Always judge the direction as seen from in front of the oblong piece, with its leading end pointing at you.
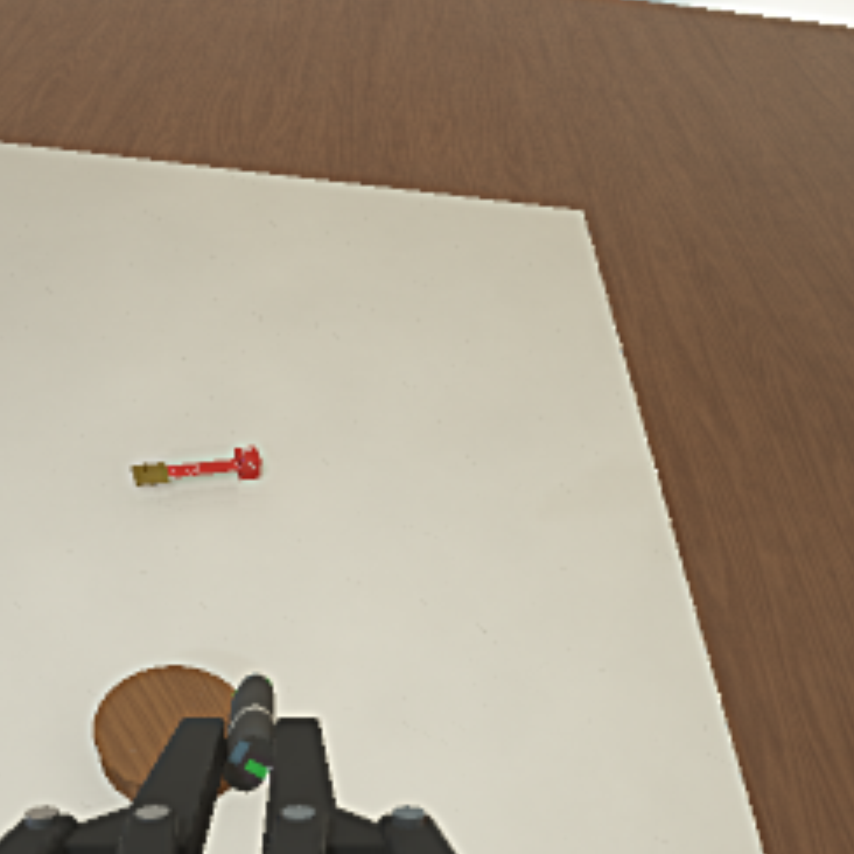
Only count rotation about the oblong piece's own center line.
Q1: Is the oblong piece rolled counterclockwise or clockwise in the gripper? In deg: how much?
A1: Counterclockwise, 30.4°
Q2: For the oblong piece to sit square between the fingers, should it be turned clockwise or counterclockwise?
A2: Clockwise
